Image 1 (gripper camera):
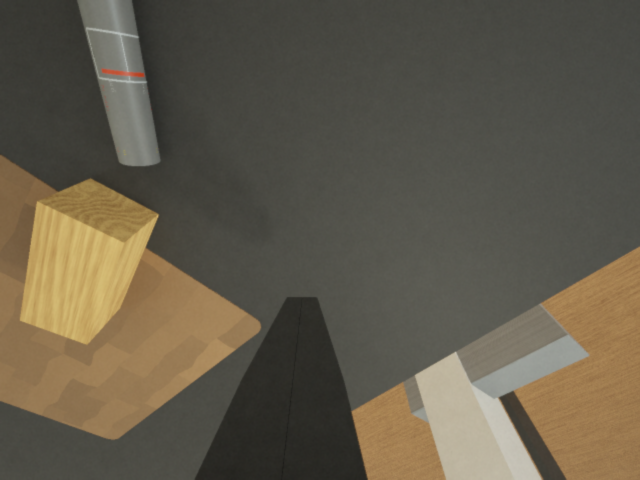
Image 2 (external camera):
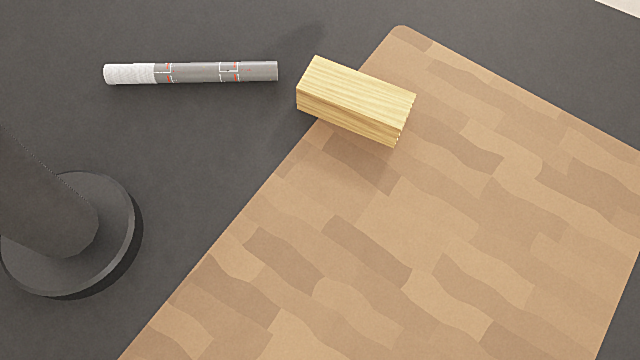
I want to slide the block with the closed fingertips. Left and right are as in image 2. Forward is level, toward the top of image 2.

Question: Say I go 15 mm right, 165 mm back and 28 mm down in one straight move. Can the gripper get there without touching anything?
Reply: No.
